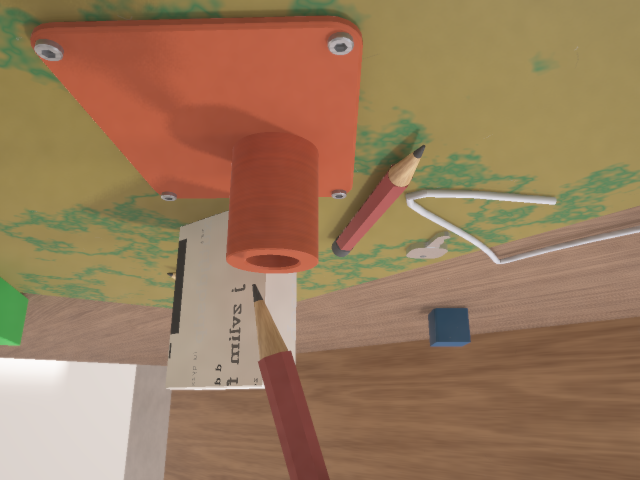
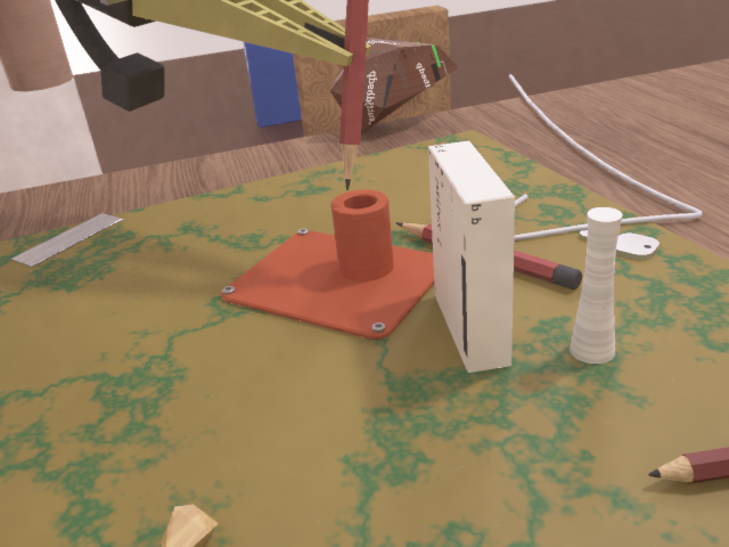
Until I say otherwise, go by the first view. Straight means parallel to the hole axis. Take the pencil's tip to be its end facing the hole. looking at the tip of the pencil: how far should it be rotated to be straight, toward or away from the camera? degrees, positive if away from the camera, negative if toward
-3°
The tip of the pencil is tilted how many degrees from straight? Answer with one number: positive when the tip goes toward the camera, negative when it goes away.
-3°
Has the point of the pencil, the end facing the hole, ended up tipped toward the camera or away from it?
Away from it
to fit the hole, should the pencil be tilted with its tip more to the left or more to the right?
right
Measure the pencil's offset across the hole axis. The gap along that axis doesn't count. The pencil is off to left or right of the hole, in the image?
Left
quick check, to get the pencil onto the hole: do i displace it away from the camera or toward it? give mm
away from the camera, 2.5 mm
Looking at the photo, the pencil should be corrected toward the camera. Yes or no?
No
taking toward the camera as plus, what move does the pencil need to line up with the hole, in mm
-2.5 mm
